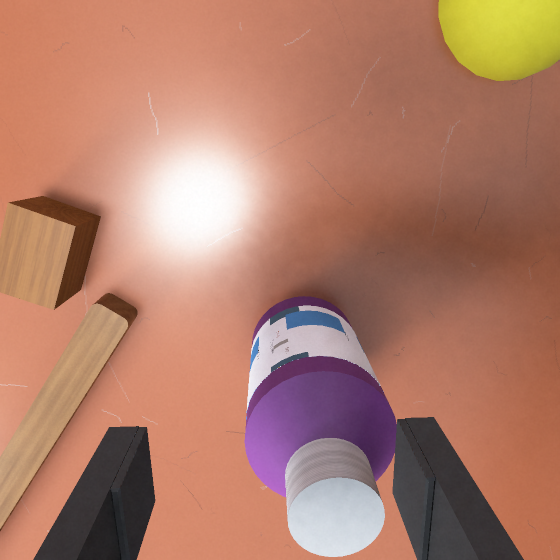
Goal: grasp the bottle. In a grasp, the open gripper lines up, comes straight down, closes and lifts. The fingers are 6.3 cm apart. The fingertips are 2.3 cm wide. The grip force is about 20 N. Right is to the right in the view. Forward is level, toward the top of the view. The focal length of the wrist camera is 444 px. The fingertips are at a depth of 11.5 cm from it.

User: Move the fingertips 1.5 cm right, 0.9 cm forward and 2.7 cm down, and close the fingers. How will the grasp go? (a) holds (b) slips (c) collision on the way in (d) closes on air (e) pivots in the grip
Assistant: d

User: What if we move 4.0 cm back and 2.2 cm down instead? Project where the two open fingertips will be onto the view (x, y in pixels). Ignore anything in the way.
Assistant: (177, 522) and (367, 515)

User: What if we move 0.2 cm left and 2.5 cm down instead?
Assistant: (165, 409) and (365, 403)

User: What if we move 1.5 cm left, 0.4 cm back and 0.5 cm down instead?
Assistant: (103, 465) and (335, 457)

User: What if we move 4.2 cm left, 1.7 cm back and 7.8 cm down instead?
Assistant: (101, 377) and (246, 373)

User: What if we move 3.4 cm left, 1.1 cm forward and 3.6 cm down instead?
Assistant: (72, 362) and (265, 356)

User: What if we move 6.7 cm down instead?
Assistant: (192, 351) and (348, 347)

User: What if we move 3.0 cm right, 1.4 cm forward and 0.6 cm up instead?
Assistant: (269, 430) and (529, 422)
